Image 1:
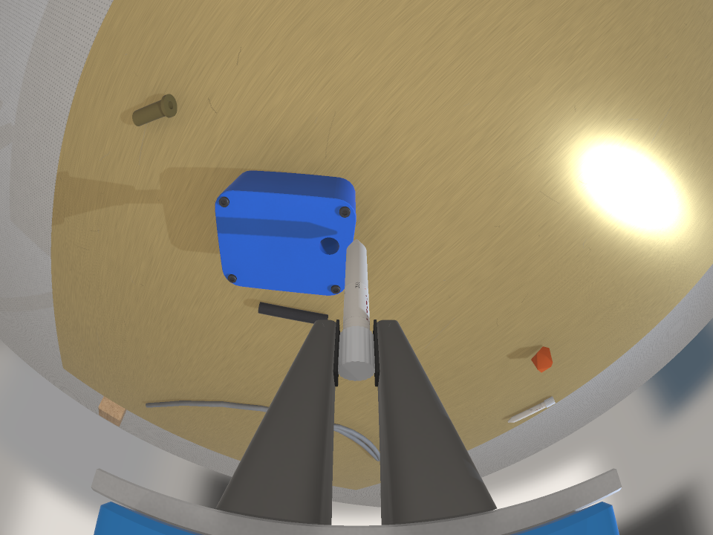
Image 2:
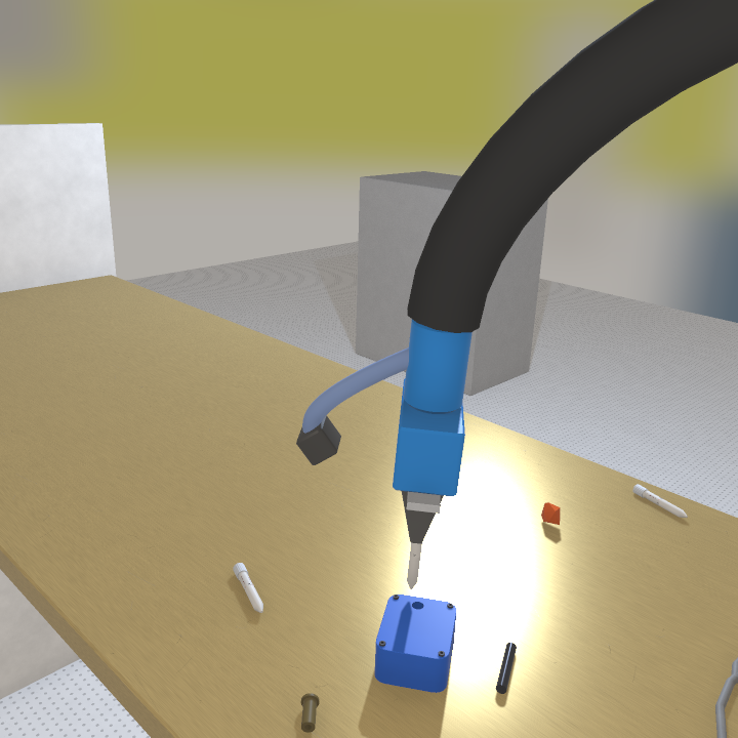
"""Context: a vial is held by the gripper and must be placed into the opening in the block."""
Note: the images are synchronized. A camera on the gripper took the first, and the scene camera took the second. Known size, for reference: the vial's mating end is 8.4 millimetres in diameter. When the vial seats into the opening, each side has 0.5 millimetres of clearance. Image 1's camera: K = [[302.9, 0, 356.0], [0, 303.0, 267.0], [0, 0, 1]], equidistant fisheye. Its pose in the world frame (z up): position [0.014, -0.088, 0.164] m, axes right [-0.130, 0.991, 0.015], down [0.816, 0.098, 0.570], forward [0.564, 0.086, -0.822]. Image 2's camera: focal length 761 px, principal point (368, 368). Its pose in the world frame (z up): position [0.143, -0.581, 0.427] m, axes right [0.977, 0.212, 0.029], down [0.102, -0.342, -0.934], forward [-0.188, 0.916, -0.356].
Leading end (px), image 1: (356, 241)
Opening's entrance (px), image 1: (329, 246)
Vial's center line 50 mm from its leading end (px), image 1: (356, 329)
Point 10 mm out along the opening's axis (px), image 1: (327, 257)
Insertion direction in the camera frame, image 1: [-0.01, -0.57, 0.82]
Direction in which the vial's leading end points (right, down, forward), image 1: [0.00, -0.61, 0.79]
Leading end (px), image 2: (411, 588)
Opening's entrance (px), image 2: (417, 605)
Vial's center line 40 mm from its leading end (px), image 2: (416, 546)
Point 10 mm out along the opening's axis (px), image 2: (418, 594)
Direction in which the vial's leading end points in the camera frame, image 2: [-0.08, 0.92, 0.37]
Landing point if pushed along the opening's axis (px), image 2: (410, 594)
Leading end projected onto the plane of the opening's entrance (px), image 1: (356, 234)
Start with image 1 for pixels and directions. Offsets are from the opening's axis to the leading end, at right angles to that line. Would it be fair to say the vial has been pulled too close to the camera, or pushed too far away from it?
pulled
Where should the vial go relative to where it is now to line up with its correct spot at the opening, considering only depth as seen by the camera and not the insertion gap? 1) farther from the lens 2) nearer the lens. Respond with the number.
1
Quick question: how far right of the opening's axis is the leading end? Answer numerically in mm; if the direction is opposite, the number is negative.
12.2
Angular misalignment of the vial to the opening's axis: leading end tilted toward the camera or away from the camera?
Toward
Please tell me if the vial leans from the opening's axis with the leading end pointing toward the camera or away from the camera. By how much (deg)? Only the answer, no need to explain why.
Toward, 3 degrees
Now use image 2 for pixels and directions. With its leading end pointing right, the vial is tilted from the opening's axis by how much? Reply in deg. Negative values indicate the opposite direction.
-3
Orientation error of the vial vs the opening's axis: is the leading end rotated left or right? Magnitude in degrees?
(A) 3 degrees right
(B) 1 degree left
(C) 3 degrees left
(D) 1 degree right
C
